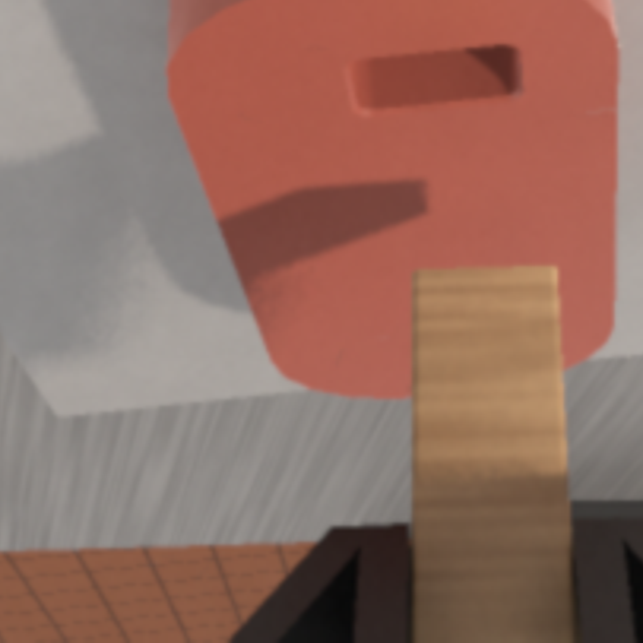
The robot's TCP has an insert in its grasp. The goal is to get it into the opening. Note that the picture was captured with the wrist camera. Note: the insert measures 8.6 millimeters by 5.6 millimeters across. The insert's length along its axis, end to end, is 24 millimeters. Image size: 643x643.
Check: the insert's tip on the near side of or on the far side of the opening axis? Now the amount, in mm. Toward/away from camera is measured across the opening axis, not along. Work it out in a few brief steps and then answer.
Tip at (484, 285), opening at (435, 81)
Gap along the axis ≈ 8.0 mm
Pushed straight in, it lands at (473, 157)
Its miss has a component of 79.5 px to the far side
Scale that way ≈ 7.36 px/mm
Offset = 79.5 / 7.36 = 10.8 mm
Answer: Far side, 10.8 mm
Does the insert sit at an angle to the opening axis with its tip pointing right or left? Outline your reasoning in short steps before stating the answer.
Tip at (484, 285)
10 mm back along its center line: (489, 468)
If it were straight, that would be at (500, 467)
The difference has a component of 11.0 px left
At about 17.76 px/mm, that's 11.0 / 17.76 = 0.6 mm
Its tail end leans asin(0.6 / 10) = 3° that way, so its tip points right
Answer: Right
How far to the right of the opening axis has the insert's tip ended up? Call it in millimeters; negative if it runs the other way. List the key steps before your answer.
Tip at (484, 285), opening at (435, 81)
Gap along the axis ≈ 8.0 mm
Pushed straight in, it lands at (473, 157)
Its miss has a component of 32.3 px right
Scale that way ≈ 16.3 px/mm
Offset = 32.3 / 16.3 = 2.0 mm
Answer: 2.0
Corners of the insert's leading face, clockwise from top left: (411, 269), (556, 265), (555, 301), (415, 305)
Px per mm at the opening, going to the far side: 7.9
